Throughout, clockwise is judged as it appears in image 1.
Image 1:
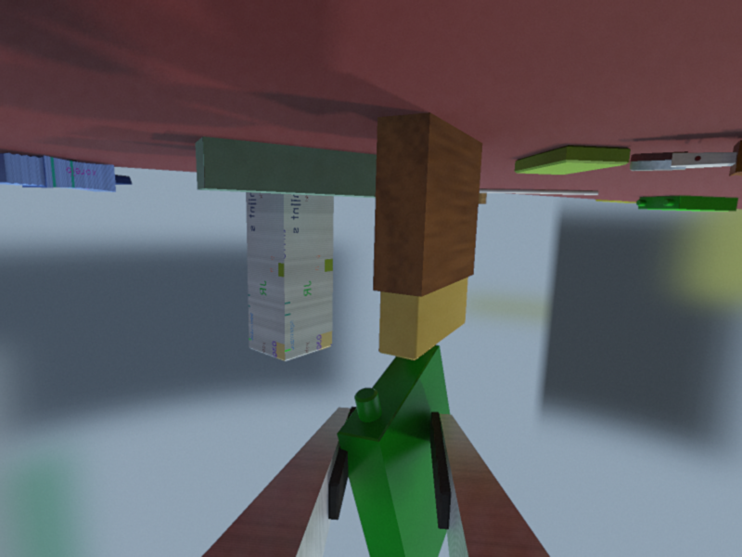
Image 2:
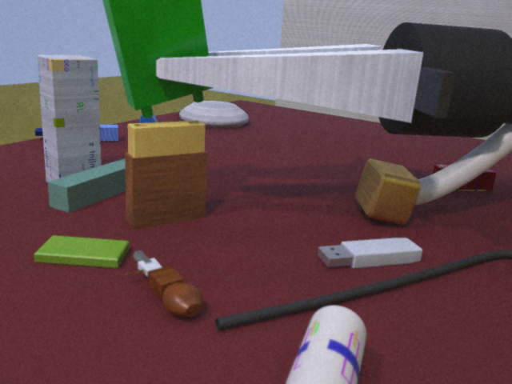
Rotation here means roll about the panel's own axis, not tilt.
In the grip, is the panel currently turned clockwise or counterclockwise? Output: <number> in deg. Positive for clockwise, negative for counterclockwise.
+21.7
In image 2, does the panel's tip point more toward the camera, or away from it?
away
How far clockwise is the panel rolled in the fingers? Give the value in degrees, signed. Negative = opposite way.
+21.7
